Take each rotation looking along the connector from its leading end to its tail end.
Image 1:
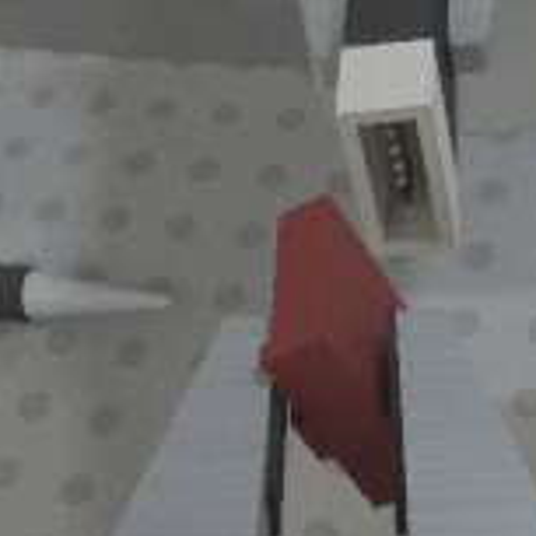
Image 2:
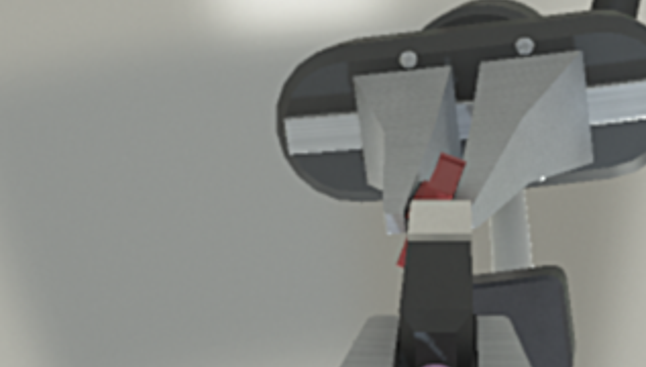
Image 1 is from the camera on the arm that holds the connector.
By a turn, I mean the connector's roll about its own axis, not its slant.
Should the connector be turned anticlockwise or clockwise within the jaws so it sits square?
anticlockwise

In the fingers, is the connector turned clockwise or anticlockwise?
clockwise
